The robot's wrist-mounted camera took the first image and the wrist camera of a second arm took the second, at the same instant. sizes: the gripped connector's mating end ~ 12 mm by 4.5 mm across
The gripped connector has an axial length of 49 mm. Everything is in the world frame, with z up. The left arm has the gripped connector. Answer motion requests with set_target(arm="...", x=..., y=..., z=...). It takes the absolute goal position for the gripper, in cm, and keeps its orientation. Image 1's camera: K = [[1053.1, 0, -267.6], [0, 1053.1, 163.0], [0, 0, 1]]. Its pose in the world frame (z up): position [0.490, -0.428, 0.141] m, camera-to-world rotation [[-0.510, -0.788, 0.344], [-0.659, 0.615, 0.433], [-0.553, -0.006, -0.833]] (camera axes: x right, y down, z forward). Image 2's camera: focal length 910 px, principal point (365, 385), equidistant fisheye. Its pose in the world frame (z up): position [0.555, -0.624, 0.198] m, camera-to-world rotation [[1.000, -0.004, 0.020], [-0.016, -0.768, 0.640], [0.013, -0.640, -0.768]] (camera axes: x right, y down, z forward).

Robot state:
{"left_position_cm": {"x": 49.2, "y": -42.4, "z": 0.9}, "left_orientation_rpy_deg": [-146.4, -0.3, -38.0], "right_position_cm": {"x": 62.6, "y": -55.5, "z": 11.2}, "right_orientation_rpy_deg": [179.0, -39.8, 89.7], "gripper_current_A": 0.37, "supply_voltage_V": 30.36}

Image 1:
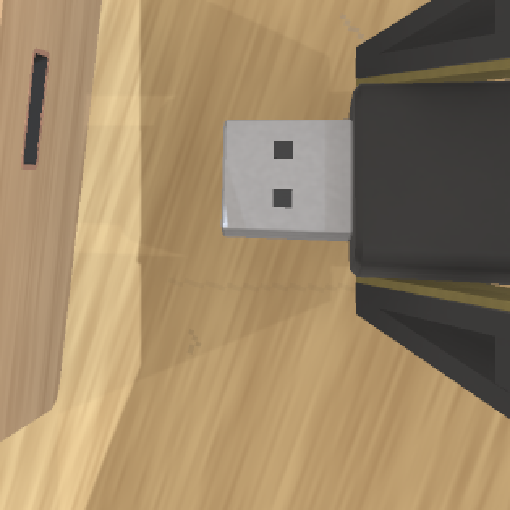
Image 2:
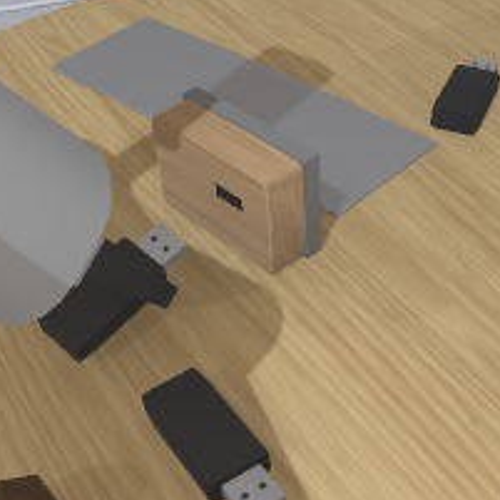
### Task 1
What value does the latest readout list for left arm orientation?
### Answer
[-146.4, -0.3, -38.0]
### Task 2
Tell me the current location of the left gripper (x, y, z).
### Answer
{"x": 49.2, "y": -42.4, "z": 0.9}
